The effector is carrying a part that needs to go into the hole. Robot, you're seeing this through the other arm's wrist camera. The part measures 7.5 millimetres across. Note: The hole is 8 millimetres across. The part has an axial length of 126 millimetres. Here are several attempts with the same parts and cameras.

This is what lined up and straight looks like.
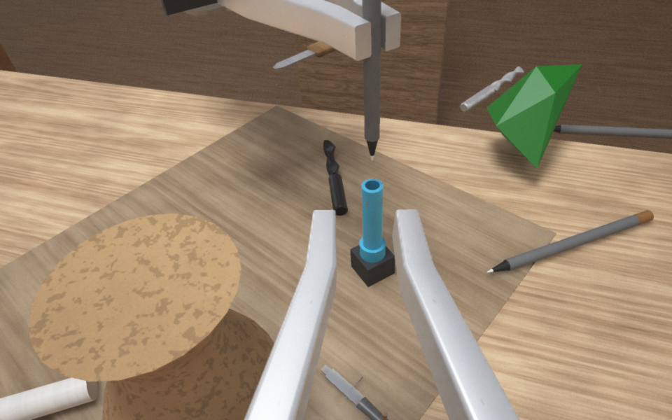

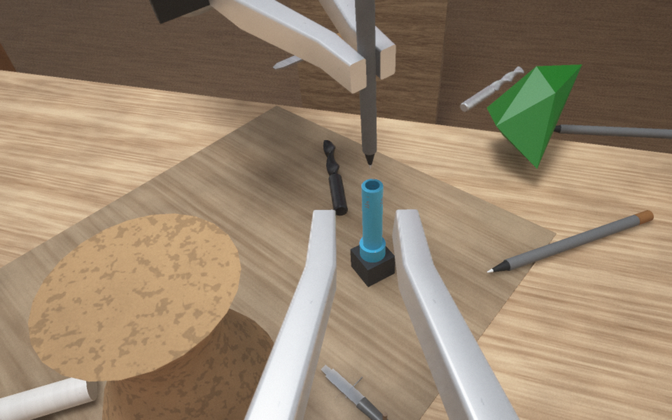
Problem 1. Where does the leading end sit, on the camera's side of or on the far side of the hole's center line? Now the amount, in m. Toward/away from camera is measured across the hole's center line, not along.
Far side, 0.0045 m

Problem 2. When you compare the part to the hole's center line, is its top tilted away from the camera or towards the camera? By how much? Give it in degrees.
Towards, 10°

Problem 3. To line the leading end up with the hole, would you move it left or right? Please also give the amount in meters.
Right, 0.0011 m

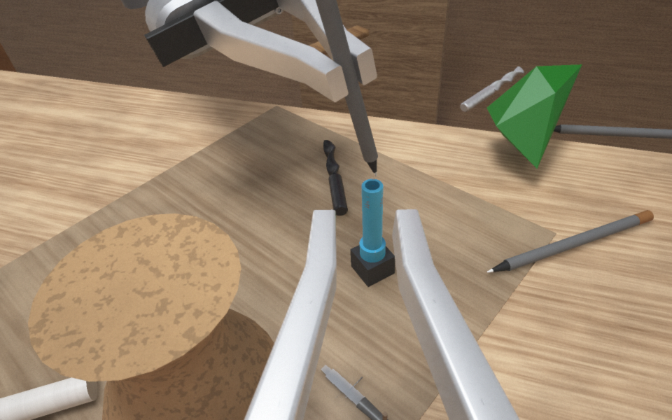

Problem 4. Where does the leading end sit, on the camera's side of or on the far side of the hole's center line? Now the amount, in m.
Far side, 0.0005 m

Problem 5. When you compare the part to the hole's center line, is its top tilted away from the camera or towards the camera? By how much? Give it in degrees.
Towards, 8°

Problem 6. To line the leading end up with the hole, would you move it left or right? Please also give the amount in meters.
Left, 0.0020 m
